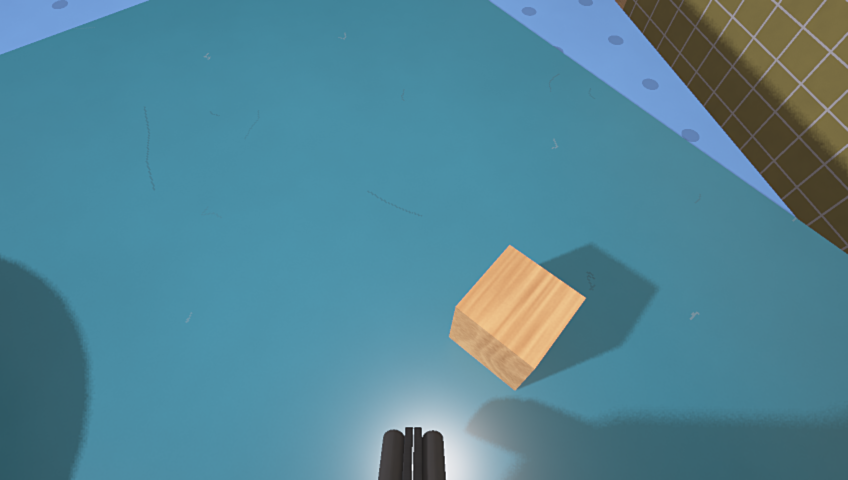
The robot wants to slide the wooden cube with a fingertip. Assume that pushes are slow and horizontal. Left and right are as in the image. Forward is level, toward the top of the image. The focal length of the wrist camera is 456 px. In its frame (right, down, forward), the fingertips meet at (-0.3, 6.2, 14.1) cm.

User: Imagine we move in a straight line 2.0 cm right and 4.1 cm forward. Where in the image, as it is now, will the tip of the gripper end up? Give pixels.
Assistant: (471, 316)

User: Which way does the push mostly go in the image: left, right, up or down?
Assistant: up

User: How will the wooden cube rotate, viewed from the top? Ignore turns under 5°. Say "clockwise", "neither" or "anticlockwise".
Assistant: clockwise

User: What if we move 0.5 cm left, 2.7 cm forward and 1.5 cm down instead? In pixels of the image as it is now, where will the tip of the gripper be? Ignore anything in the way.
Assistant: (400, 366)

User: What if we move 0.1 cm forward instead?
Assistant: (413, 437)

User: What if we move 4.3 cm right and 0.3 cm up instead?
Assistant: (553, 440)
